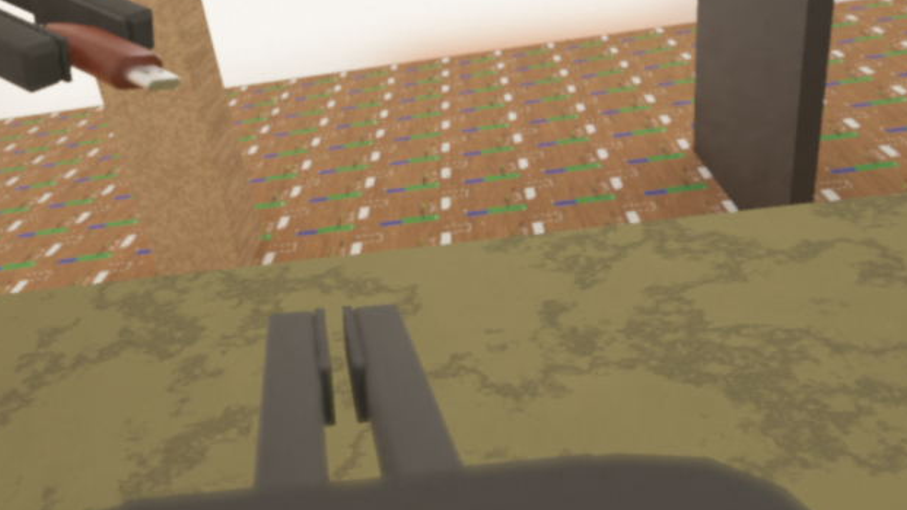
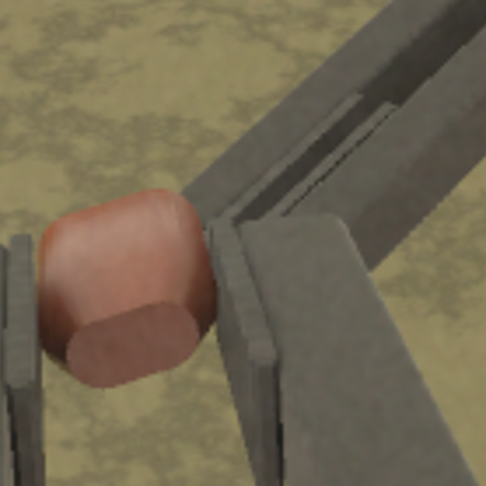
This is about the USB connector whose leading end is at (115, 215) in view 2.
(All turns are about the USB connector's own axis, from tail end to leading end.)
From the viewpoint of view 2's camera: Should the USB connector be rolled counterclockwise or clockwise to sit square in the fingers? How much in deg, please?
clockwise, 14 degrees

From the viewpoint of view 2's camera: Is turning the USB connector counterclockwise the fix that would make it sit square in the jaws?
no
